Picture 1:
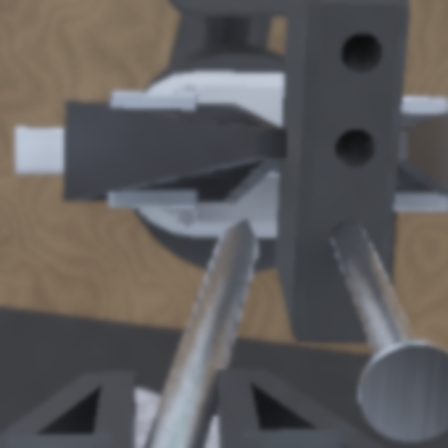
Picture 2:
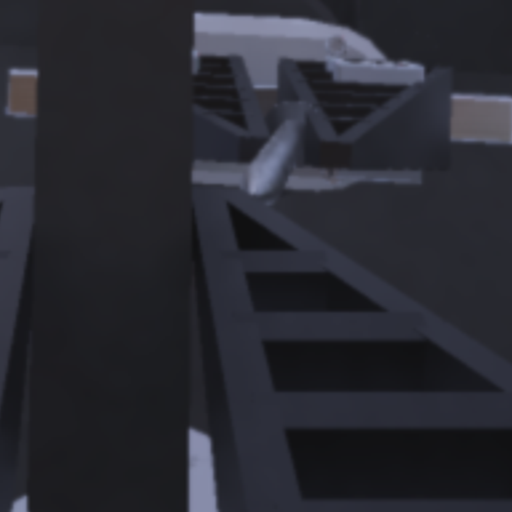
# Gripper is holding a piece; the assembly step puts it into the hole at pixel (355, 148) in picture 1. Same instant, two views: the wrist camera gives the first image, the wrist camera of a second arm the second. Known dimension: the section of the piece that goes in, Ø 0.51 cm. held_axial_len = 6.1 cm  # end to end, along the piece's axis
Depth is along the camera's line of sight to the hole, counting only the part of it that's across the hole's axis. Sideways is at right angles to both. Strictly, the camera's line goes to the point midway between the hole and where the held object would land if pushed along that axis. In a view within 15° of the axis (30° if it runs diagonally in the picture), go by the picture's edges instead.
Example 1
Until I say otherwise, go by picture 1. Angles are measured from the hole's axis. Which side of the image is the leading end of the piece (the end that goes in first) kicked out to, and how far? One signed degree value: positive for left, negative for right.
-11°
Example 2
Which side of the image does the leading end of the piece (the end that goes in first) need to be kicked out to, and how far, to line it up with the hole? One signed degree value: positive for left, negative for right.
11°
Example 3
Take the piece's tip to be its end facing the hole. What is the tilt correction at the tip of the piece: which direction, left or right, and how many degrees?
Left, 11°
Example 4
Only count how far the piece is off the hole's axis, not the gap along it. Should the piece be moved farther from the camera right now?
No
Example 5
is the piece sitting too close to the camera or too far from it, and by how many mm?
too far from the camera, 2.1 mm
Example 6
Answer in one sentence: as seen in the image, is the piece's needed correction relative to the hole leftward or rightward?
Its needed correction is rightward.
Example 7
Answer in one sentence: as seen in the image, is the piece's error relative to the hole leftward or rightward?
Its error is leftward.
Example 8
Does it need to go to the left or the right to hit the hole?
right
